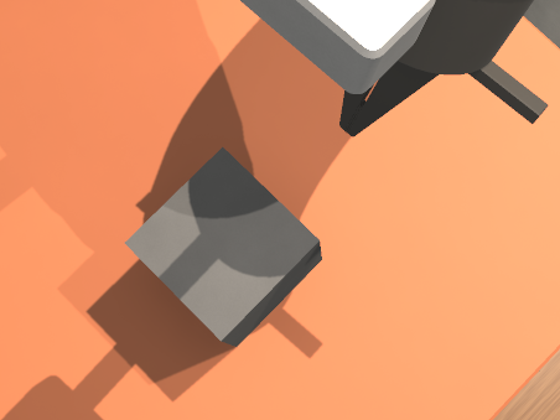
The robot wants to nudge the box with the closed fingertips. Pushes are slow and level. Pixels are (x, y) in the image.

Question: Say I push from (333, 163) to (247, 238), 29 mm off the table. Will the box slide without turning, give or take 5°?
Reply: Yes.
